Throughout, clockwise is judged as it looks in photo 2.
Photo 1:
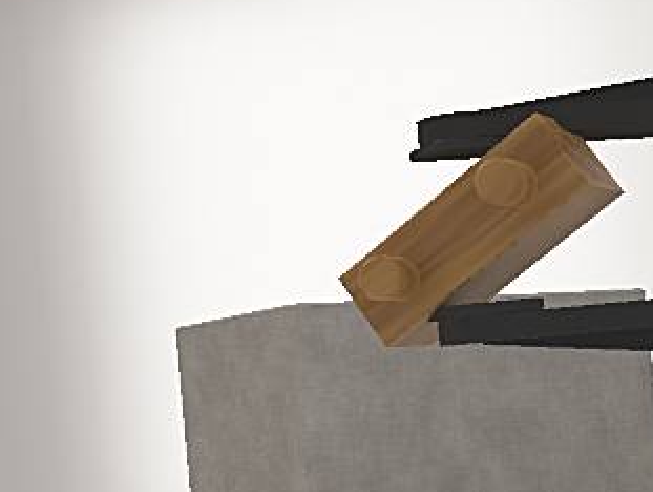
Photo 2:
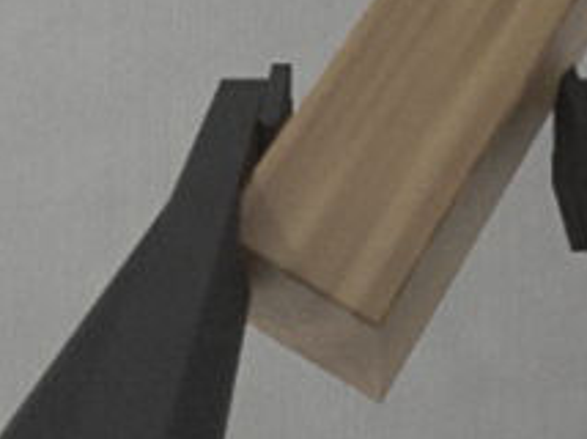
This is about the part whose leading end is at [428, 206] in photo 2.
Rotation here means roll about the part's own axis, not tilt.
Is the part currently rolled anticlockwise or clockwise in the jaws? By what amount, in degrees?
Clockwise, 30.8°
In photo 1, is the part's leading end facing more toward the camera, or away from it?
Toward
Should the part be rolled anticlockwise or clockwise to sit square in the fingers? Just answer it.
Anticlockwise
